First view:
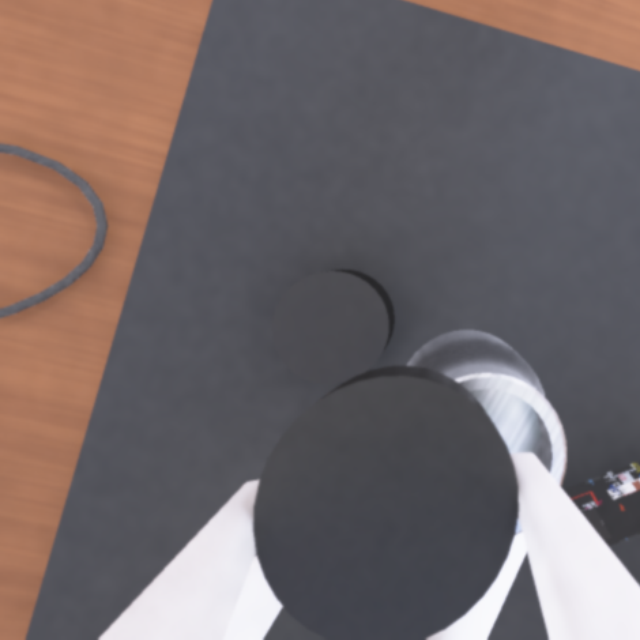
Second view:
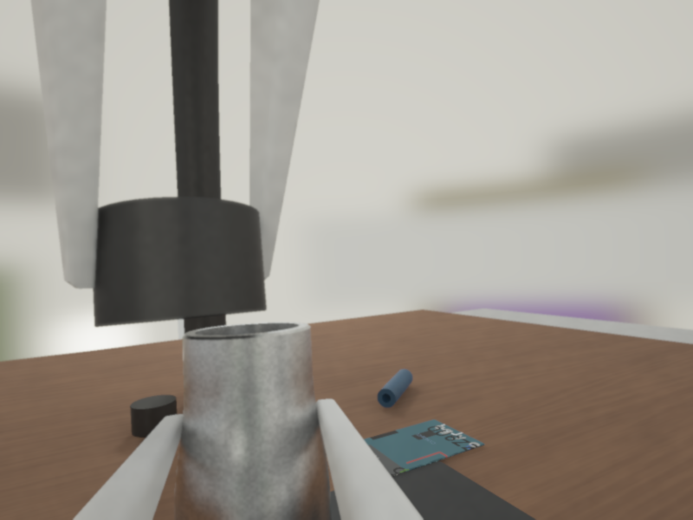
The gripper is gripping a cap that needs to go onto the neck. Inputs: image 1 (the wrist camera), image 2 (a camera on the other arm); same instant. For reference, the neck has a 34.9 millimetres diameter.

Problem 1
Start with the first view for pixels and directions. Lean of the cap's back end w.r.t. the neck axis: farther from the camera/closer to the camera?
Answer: closer

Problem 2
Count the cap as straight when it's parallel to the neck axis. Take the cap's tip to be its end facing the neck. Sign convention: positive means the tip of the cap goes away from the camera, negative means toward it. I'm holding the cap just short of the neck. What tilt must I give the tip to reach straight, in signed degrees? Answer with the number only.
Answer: -4
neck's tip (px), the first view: x=484, y=459
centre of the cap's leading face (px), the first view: x=398, y=470
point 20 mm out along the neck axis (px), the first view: x=494, y=490
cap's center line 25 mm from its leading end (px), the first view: x=391, y=506
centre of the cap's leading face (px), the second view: x=186, y=318
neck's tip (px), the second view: x=248, y=328
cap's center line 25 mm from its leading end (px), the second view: x=181, y=222
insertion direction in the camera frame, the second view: [0.05, 1.00, -0.05]
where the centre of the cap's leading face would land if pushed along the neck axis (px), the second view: x=187, y=336
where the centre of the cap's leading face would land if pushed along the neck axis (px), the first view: x=399, y=464

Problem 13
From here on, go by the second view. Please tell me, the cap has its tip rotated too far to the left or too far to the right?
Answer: Too far to the right.

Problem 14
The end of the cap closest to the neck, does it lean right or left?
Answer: It leans right.
